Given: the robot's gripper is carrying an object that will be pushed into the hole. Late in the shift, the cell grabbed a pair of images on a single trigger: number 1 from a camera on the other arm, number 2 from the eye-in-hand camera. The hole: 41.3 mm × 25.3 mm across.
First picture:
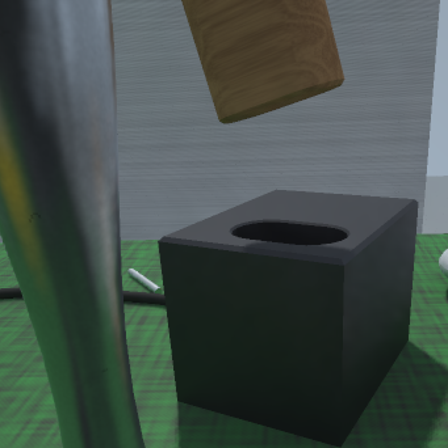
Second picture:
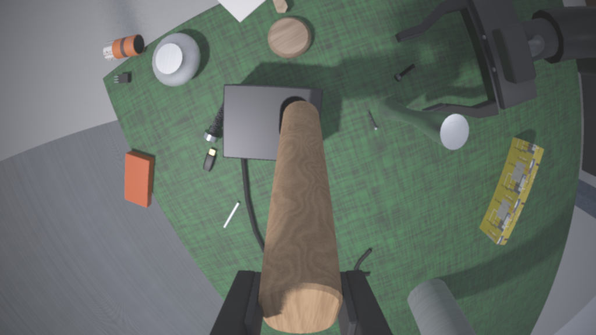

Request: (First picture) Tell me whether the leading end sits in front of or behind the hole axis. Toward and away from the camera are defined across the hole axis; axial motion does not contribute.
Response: In front

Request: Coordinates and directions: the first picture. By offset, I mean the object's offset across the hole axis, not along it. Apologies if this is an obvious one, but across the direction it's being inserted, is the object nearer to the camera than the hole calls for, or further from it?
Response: nearer

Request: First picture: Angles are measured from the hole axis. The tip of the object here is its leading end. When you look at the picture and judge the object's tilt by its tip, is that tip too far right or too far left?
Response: The tip is too far right.

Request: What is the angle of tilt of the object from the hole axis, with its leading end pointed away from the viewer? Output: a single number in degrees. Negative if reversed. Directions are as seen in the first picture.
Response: -7

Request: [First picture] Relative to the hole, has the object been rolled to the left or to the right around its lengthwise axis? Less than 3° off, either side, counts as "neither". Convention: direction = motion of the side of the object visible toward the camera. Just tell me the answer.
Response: Right

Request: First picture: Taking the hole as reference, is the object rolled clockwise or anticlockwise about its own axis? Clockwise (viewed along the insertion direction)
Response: Anticlockwise

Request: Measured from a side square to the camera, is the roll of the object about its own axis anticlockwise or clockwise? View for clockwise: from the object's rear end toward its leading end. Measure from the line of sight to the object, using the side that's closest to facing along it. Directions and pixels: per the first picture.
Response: Clockwise

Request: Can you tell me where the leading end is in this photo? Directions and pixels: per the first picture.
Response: (281, 105)

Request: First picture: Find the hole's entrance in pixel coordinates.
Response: (288, 231)

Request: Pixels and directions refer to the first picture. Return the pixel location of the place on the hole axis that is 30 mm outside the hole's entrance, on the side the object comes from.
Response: (286, 140)

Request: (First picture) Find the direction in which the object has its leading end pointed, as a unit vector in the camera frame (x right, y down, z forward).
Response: [0.29, 0.92, 0.27]

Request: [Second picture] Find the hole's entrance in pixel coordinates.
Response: (294, 120)

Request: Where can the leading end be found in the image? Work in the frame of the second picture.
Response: (300, 127)

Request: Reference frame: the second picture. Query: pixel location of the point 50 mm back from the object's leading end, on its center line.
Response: (300, 167)

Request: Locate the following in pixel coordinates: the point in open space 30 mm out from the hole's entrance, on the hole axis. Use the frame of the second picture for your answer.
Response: (294, 125)

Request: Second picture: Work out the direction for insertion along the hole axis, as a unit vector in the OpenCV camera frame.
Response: [0.00, -0.32, 0.95]

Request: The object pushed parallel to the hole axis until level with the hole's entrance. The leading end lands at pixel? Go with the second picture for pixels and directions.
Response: (300, 119)

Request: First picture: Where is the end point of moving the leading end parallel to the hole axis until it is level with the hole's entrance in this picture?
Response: (284, 235)
